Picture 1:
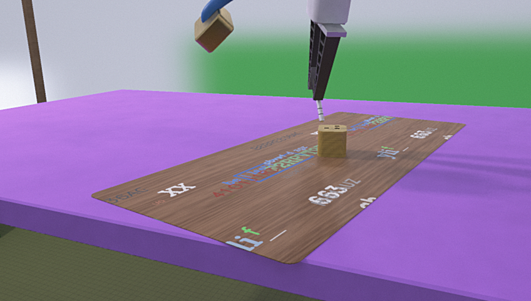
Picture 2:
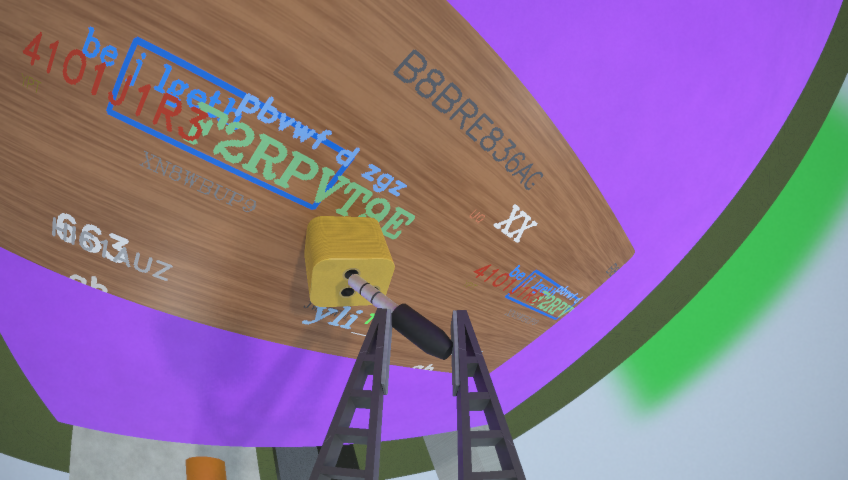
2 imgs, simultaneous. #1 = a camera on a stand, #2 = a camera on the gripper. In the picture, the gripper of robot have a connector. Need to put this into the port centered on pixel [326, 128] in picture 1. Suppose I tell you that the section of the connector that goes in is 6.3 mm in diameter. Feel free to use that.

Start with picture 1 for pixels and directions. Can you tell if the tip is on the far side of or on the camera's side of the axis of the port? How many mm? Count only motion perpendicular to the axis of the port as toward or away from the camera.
2.1 mm to the camera's side

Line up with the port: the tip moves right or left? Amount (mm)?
5.9 mm right

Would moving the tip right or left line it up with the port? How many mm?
5.9 mm right

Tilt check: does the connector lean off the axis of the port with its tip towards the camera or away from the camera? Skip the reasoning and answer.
towards

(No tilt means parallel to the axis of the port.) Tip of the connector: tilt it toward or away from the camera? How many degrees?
Away, 28°

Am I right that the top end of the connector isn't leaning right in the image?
Yes
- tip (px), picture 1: [322, 121]
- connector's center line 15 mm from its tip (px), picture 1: [320, 110]
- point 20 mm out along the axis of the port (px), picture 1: [327, 112]
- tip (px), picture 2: [352, 278]
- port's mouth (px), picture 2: [351, 274]
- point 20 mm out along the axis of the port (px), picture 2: [359, 306]
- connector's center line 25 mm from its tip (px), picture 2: [389, 308]
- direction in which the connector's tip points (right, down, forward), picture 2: [-0.74, -0.45, 0.51]
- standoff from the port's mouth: 8.4 mm
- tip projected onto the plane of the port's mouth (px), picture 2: [348, 265]
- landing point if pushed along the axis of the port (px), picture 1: [321, 128]

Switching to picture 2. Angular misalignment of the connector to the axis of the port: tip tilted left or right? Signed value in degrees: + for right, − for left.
-29

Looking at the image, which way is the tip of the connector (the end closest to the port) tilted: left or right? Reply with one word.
left
